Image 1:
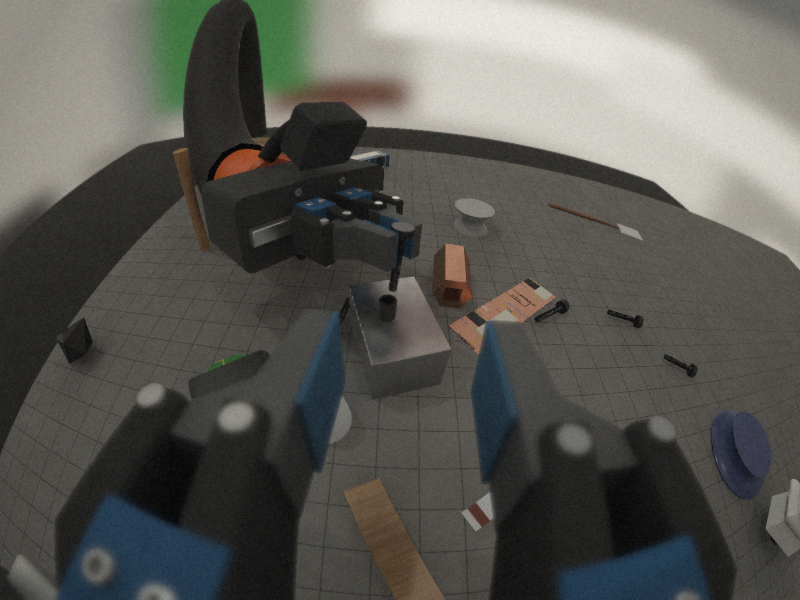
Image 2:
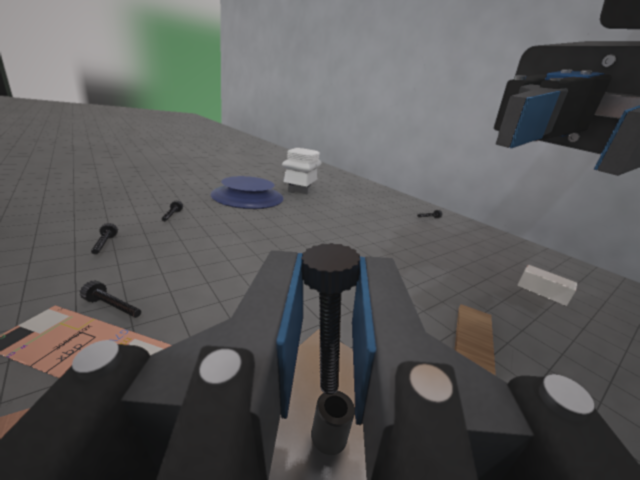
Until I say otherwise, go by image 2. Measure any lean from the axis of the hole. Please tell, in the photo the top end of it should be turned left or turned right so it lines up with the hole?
right
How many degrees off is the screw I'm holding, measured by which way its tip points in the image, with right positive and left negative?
7°
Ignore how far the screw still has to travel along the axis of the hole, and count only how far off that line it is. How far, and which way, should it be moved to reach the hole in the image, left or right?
2.8 mm right
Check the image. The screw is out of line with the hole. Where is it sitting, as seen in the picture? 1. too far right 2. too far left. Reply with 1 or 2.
2
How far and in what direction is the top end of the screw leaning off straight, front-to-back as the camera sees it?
2° toward the camera
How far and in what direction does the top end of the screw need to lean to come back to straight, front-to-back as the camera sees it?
2° away from the camera
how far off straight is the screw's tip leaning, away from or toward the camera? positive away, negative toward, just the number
+2°
